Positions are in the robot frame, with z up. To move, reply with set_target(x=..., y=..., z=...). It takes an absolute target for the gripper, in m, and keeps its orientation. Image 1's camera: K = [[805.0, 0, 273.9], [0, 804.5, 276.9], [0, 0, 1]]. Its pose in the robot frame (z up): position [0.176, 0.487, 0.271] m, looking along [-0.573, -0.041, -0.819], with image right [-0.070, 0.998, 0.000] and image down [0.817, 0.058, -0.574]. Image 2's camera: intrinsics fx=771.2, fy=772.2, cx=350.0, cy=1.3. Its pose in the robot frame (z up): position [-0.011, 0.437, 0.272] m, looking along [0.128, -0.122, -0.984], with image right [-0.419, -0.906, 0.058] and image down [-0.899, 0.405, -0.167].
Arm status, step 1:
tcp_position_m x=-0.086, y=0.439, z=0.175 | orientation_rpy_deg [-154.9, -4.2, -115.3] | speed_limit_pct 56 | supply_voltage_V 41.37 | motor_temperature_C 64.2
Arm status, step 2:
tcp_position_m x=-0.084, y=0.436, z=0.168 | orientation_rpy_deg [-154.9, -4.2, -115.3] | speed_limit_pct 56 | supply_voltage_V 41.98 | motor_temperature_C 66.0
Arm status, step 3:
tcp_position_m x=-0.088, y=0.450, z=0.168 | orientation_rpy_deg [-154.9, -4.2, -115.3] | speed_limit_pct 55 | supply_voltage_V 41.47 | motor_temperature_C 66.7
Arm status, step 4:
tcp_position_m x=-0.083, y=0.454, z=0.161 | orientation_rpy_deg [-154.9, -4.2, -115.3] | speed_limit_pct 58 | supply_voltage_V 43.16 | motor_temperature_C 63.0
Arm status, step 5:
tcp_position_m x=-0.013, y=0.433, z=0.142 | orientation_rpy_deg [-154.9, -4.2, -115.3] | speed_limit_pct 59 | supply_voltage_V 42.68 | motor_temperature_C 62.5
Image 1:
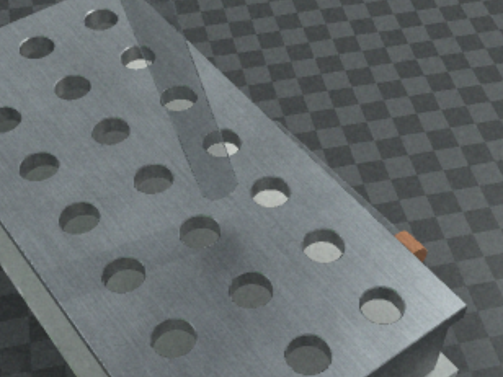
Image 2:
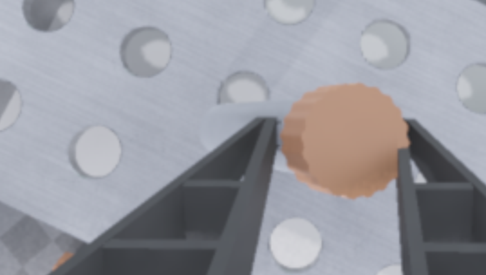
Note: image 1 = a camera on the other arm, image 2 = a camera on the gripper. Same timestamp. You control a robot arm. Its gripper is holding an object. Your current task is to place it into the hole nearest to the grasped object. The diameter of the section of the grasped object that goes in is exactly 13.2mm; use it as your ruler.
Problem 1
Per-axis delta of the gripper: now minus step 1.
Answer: x=0.073, y=-0.006, z=-0.033
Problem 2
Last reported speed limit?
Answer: 59%
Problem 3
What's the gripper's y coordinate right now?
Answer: 0.433
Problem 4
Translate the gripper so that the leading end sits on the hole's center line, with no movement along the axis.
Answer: set_target(x=-0.006, y=0.426, z=0.142)
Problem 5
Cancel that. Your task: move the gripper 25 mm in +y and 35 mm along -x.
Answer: set_target(x=-0.048, y=0.458, z=0.142)
